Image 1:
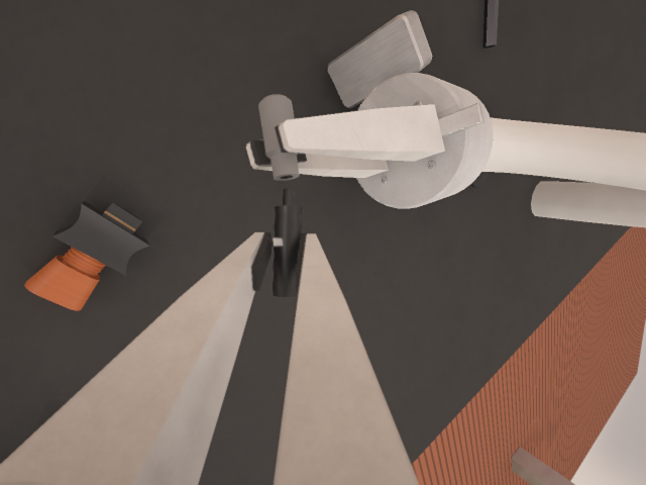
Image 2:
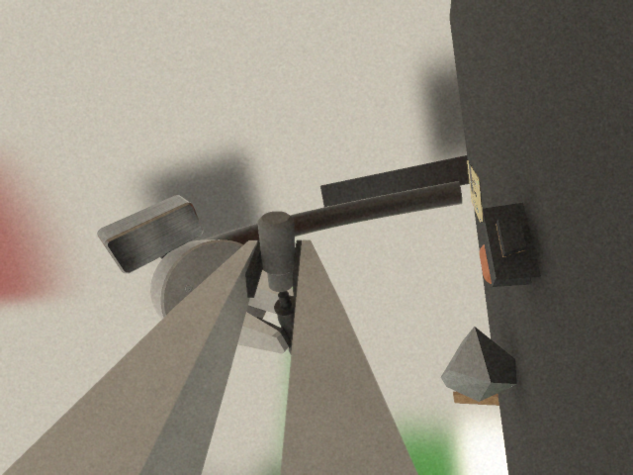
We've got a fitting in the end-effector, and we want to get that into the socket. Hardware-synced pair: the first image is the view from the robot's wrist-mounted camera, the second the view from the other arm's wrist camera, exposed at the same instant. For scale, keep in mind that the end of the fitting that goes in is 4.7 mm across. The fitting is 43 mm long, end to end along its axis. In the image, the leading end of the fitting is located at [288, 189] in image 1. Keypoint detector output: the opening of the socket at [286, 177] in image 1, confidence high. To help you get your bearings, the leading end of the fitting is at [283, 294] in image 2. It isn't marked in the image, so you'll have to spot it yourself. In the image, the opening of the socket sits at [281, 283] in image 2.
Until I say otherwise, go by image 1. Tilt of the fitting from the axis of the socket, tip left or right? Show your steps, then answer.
Tip at [288, 189]
30 mm back along its center line: [286, 263]
If it were straight, that would be at [300, 262]
The difference has a component of 13.5 px left
At about 2.48 px/mm, that's 13.5 / 2.48 = 5.4 mm
Its tail end leans asin(5.4 / 30) = 10° that way, so its tip points right
Answer: Right

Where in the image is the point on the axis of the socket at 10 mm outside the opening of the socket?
[290, 201]

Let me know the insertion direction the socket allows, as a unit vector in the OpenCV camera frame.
[-0.16, -0.99, 0.02]

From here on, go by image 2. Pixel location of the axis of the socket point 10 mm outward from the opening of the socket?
[282, 301]

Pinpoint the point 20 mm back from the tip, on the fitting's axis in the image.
[291, 323]

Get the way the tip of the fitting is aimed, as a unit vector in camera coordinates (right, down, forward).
[-0.14, -0.78, -0.61]

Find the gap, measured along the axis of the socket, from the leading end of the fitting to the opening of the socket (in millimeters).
4.9 mm

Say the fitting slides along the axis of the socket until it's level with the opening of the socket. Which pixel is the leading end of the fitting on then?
[282, 285]

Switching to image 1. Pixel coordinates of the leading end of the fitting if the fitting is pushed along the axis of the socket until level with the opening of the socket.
[287, 177]
